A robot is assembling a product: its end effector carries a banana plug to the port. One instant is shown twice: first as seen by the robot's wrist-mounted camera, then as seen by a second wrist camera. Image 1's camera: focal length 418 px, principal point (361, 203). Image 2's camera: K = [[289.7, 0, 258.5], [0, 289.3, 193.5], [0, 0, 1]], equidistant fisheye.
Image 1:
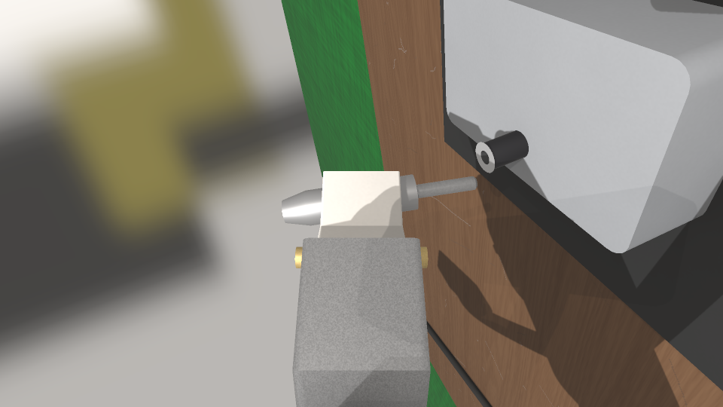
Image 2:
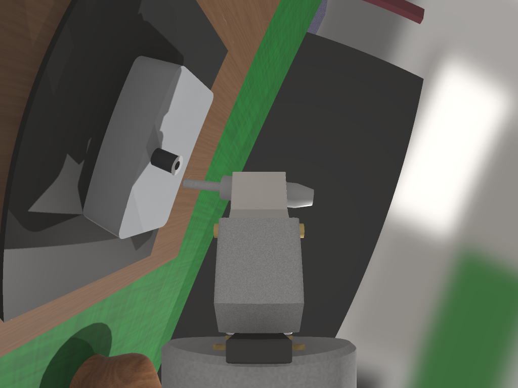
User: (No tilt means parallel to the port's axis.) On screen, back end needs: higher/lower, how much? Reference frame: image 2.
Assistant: Lower, 16.0°
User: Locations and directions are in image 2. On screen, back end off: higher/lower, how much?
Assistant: Higher, 16.0°
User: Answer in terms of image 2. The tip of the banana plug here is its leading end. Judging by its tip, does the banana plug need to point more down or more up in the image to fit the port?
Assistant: up
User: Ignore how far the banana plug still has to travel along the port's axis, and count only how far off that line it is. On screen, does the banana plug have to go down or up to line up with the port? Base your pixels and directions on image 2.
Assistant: Up
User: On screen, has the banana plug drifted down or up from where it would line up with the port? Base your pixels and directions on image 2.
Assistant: Down
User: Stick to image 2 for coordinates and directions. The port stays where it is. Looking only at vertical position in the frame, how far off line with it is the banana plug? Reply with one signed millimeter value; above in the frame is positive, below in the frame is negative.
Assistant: -6 mm
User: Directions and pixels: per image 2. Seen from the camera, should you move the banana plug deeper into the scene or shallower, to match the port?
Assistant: Deeper
